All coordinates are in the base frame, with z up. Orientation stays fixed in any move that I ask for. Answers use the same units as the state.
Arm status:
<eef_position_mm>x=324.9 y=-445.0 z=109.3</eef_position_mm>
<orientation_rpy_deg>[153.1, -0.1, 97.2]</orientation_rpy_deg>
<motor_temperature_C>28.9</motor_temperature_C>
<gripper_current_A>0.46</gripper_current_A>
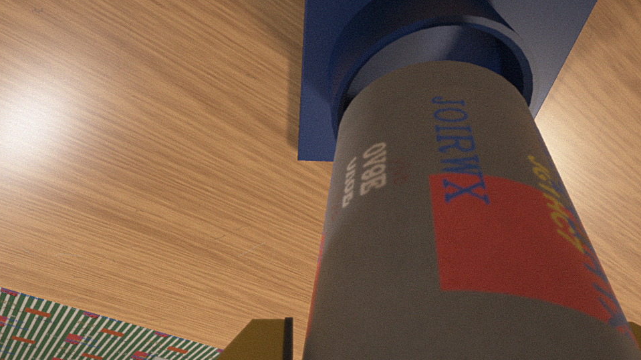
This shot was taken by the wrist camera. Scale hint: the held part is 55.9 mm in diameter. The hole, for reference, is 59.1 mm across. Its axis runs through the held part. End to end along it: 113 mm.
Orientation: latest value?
[153.1, -0.1, 97.2]
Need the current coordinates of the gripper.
x=324.9 y=-445.0 z=109.3
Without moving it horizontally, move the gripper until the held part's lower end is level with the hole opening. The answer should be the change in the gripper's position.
x=0.0 y=0.0 z=-14.1
